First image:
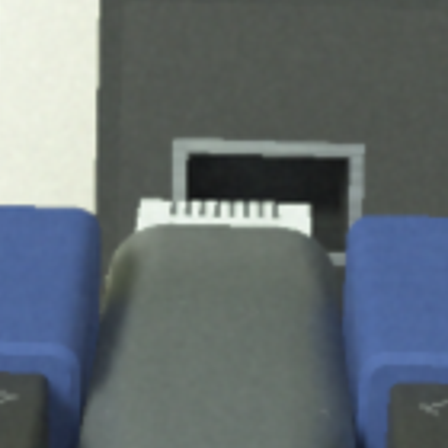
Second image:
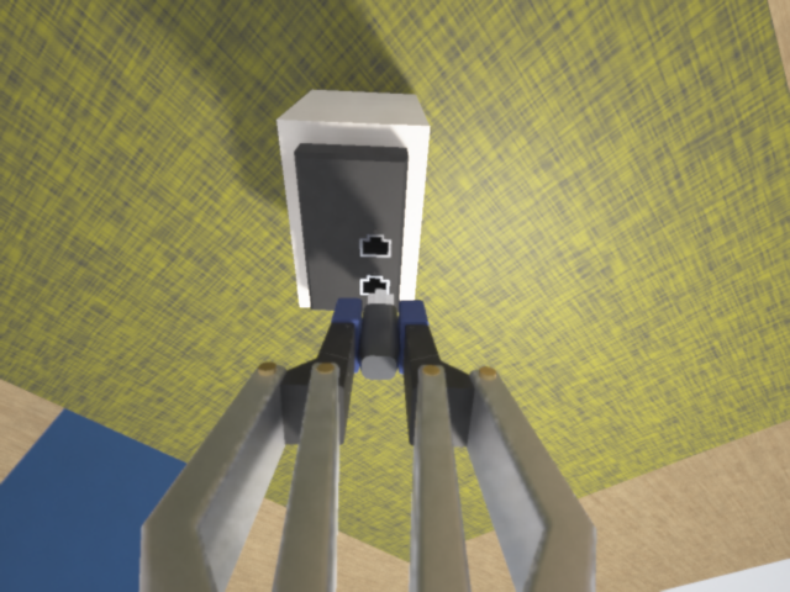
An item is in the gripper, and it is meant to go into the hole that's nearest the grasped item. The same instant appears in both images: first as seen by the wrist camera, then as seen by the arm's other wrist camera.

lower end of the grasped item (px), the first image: [223, 247]
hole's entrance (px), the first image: [267, 202]
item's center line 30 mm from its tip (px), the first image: [219, 397]
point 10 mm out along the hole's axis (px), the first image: [268, 220]
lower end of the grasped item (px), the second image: [380, 299]
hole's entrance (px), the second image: [374, 287]
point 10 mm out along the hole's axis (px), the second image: [374, 299]
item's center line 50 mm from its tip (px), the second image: [378, 365]
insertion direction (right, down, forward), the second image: [-0.02, -0.58, 0.82]
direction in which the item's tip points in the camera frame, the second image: [-0.02, -0.45, 0.89]
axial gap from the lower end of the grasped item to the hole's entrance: 12.5 mm
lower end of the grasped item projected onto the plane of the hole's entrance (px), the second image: [381, 285]
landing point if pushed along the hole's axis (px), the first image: [224, 223]

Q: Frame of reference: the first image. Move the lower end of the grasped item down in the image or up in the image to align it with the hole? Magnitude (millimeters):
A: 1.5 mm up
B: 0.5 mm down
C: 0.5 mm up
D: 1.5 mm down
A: A

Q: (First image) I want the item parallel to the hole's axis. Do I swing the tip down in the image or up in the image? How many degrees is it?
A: down, 9°

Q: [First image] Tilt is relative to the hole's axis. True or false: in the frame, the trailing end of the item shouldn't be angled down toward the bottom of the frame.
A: True
